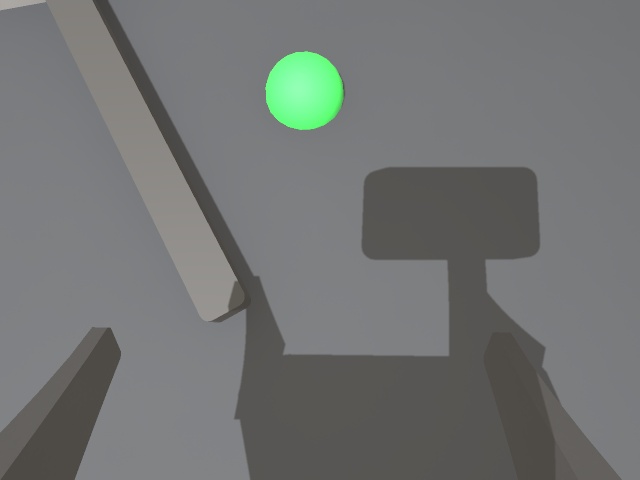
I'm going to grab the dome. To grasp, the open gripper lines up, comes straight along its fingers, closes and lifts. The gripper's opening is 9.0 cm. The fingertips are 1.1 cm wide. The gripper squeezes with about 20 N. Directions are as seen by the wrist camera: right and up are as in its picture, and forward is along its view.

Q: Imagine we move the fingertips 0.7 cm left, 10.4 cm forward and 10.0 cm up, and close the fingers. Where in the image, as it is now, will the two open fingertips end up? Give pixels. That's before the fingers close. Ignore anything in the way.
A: (205, 85) and (387, 88)

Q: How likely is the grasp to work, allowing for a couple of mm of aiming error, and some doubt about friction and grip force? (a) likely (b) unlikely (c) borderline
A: a

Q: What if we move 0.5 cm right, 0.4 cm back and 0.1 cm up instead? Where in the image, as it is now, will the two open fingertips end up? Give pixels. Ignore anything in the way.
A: (127, 337) and (514, 342)

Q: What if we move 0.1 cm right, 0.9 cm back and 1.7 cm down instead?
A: (101, 426) and (509, 430)

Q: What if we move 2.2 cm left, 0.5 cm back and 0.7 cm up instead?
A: (8, 315) and (399, 320)

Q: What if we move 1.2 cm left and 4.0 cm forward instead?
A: (137, 312) and (404, 316)

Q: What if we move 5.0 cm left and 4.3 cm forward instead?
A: (32, 309) and (293, 313)
